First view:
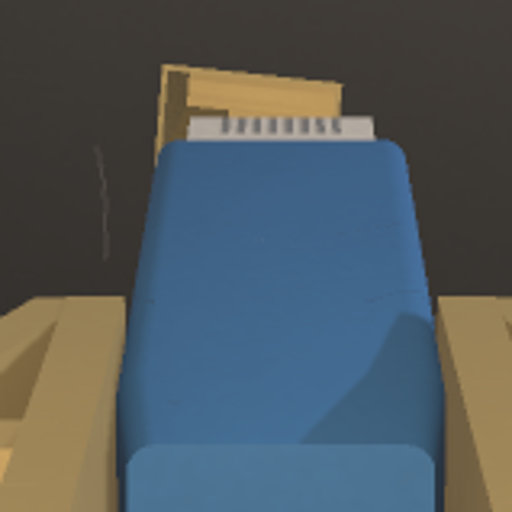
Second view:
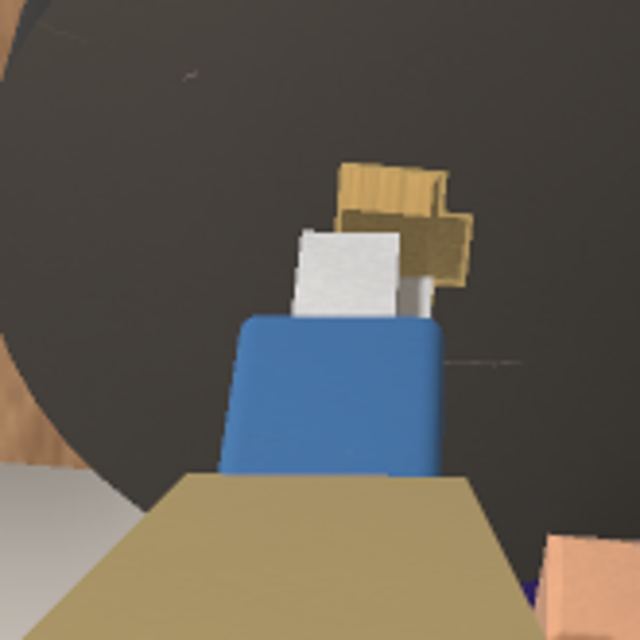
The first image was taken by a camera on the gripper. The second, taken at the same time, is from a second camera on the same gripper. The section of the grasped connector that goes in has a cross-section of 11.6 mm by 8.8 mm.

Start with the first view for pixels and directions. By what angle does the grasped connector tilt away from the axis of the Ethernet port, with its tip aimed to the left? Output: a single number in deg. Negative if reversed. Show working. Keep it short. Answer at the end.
Tip at (281, 165)
30 mm back along its center line: (281, 339)
If it were straight, that would be at (230, 338)
The difference has a component of 48.3 px to the right
At about 19.23 px/mm, that's 48.3 / 19.23 = 2.5 mm
Its rear end leans asin(2.5 / 30) = 5° that way, so its tip points to the left
So: 5

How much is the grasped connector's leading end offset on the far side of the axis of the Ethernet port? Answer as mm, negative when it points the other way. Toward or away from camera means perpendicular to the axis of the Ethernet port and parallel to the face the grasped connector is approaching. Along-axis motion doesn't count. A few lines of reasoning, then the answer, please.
The first view: tip at (281, 165), Ethernet port at (247, 126)
The second view: tip at (352, 307), Ethernet port at (387, 243)
Let g be the gap along the axis, d the offset away from the first view's camera, and s the offset to the right in the first view
s ≈ 2.9 mm
In the first view it looks 1.6 mm out along the axis: 0.3 g + 0.95 d - 0.03 s = 1.6
In the second view it looks 4.5 mm out along the axis: 0.5 g + 0.21 d - 0.84 s = 4.5
Solving: g = 15.1 mm, d = -3.0 mm
So: -3.0

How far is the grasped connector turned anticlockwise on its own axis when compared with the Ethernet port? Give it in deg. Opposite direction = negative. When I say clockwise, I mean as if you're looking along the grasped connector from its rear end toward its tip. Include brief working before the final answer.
Across its tip, its midline runs from (190, 165) to (371, 165)
Matched to the Ethernet port, that would run from (191, 157) to (370, 172)
So it's rolled about 5° anticlockwise
So: 5

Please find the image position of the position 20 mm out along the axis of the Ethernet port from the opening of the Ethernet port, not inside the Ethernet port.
(215, 217)

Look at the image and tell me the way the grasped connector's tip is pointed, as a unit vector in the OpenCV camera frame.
[0.00, -0.23, 0.97]

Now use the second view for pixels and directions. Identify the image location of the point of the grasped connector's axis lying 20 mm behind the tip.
(340, 450)

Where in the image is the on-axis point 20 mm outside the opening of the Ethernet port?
(379, 392)

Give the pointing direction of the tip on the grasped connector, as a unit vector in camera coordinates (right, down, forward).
[0.00, -0.56, 0.83]

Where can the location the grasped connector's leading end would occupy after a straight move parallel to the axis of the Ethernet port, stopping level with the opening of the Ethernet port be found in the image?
(359, 198)

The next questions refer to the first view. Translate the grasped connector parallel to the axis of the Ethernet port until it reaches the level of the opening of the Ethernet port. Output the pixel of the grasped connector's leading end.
(299, 100)
